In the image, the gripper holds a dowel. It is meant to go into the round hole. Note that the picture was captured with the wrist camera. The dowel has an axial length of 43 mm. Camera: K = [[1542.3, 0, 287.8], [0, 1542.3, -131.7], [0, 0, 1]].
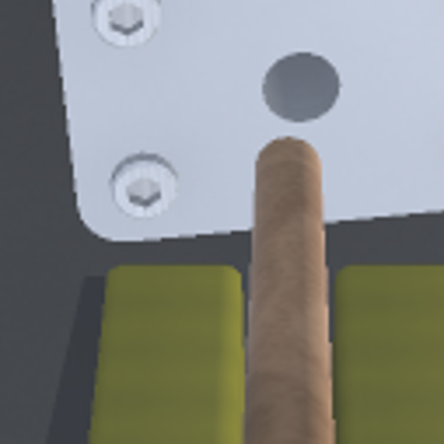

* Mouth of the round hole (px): [301, 87]
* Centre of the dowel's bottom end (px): [288, 167]
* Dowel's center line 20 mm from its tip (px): [288, 309]
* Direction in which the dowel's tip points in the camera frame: [0.00, -0.25, 0.97]
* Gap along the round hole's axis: 9.2 mm
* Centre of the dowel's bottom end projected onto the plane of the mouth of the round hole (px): [277, 106]

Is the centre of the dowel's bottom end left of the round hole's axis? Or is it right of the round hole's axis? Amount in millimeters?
2.1 mm left

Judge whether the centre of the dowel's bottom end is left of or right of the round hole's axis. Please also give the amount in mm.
2.1 mm left

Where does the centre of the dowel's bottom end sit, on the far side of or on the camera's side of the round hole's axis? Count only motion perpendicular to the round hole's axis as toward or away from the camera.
Far side

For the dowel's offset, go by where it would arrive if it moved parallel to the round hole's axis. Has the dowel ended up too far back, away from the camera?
Yes

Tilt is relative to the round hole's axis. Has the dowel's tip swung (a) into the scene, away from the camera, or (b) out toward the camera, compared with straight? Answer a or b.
a

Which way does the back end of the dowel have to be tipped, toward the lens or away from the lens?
Away from the lens

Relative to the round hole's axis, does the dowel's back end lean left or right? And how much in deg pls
4° left

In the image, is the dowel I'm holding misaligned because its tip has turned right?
Yes
